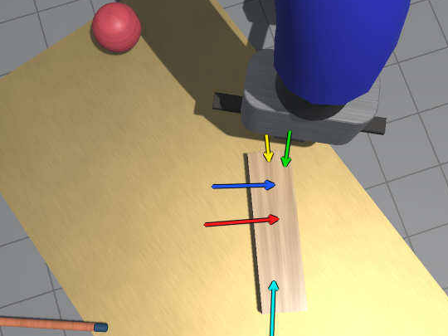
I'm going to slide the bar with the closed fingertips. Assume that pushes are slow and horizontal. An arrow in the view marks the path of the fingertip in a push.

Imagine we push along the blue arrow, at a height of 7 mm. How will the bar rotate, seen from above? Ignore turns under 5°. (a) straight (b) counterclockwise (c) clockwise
c
